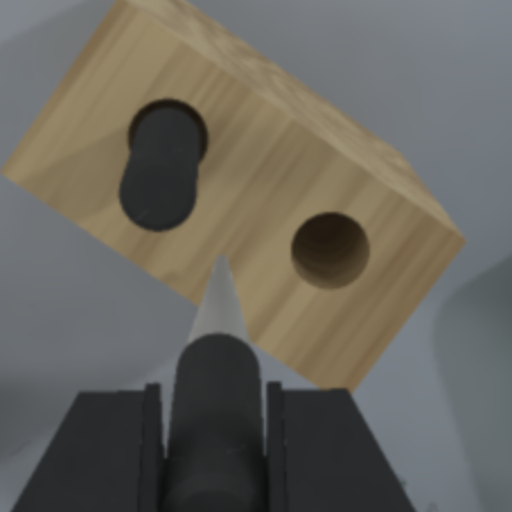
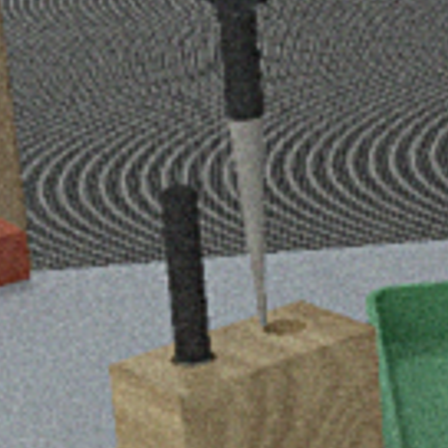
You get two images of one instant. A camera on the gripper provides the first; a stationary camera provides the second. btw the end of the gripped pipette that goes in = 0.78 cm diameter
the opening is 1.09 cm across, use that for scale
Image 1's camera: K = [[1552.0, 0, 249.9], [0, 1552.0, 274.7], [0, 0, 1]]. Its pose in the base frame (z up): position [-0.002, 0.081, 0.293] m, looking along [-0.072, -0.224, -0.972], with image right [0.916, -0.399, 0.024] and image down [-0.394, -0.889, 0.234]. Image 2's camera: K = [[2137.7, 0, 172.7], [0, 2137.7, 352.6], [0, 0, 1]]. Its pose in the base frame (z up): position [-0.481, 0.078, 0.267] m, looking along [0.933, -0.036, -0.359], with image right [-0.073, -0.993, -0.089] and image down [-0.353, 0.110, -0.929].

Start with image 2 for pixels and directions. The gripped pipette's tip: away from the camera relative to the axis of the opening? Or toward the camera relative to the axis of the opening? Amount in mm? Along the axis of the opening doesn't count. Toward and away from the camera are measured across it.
Toward, 14.0 mm
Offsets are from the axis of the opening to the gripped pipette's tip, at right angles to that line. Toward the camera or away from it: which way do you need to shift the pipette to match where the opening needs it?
Away
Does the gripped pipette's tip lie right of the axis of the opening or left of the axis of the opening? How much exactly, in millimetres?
Left, 4.9 mm
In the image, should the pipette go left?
No
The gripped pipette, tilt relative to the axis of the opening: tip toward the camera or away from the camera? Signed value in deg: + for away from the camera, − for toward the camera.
+1
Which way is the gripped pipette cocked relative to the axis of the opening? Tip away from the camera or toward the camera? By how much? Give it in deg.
Away, 1°
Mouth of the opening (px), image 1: (330, 251)
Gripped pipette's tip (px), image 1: (221, 260)
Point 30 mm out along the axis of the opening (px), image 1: (349, 307)
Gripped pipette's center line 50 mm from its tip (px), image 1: (218, 371)
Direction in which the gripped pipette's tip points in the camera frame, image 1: [-0.01, -0.23, 0.97]
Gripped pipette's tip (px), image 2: (263, 324)
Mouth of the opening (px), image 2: (284, 327)
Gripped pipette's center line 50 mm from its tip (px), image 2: (245, 115)
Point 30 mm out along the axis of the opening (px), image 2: (275, 206)
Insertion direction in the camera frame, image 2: [0.09, 0.93, 0.36]
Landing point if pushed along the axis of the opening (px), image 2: (265, 349)
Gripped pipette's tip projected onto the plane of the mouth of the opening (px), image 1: (221, 249)
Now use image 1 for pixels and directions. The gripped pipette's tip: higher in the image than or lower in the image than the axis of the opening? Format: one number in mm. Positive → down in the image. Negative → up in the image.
-0.3
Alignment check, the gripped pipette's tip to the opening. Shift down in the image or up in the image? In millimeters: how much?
Down, 0.3 mm
